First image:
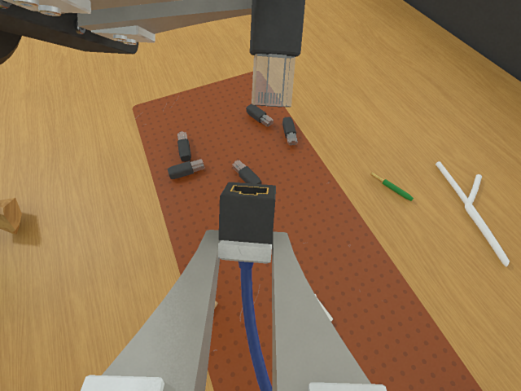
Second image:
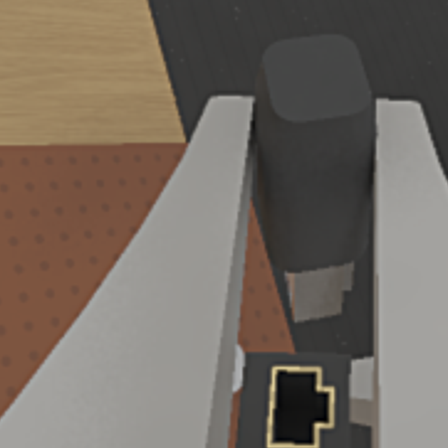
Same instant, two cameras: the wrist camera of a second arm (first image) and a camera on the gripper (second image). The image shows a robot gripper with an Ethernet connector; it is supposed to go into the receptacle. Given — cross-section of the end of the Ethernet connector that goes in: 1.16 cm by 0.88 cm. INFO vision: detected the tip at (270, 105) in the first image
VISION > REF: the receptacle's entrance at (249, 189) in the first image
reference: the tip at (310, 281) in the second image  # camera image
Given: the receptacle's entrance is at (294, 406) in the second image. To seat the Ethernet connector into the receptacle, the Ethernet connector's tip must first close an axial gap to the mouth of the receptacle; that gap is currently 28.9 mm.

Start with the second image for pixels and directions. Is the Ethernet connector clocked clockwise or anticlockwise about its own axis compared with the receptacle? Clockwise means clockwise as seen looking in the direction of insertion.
anticlockwise

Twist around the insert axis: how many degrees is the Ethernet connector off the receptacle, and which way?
13°, counterclockwise

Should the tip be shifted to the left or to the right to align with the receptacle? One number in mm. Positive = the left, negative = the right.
2.6

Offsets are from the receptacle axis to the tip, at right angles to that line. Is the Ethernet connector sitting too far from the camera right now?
Yes

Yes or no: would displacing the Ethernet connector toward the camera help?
Yes

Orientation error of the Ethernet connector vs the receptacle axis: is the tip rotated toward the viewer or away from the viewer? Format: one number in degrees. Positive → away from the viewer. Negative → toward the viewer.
0

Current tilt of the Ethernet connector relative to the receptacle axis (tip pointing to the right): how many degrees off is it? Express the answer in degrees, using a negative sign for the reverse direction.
-1

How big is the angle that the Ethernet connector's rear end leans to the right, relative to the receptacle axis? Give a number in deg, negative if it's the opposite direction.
1

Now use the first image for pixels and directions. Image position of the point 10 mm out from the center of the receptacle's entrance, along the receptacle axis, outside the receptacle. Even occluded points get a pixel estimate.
(251, 161)

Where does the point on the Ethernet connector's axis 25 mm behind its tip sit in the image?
(276, 19)

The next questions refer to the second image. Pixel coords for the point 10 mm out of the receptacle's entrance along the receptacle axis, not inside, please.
(293, 378)

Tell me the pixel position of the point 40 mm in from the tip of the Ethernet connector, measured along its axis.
(315, 101)

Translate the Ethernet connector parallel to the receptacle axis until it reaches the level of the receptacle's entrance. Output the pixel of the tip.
(310, 373)

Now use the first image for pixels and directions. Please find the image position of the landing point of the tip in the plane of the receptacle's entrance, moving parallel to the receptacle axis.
(265, 192)

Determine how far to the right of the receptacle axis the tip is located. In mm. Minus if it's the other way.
5.3

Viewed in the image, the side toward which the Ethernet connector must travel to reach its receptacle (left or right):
Left
